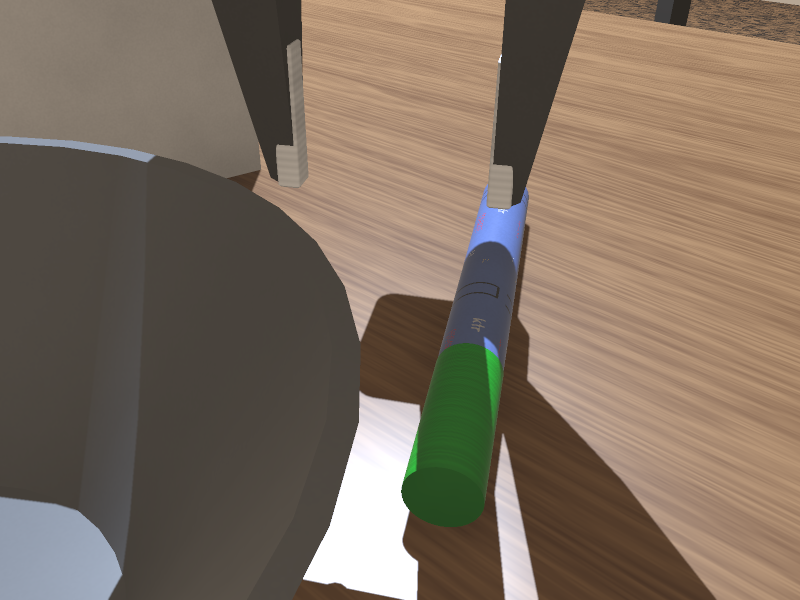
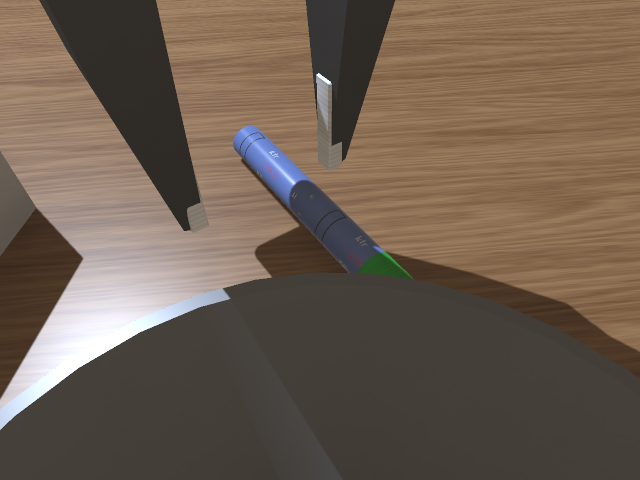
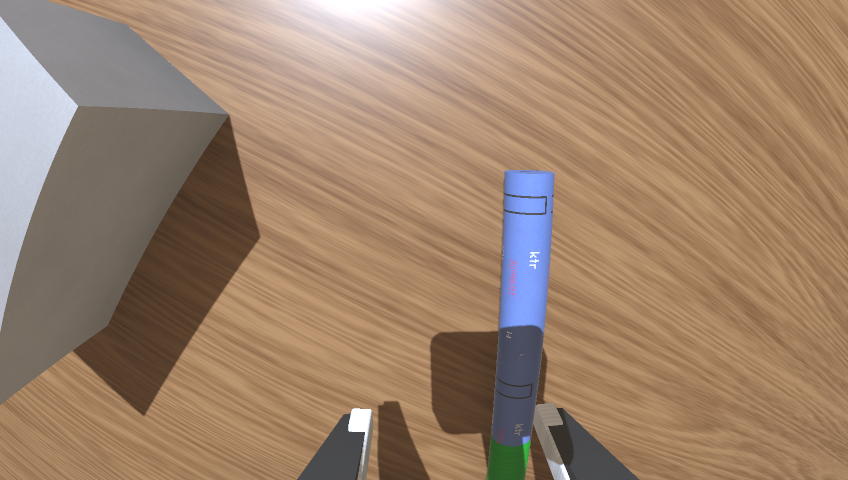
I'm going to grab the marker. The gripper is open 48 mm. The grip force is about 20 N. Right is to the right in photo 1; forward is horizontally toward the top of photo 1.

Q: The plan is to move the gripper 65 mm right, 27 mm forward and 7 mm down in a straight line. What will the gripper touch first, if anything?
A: Nothing
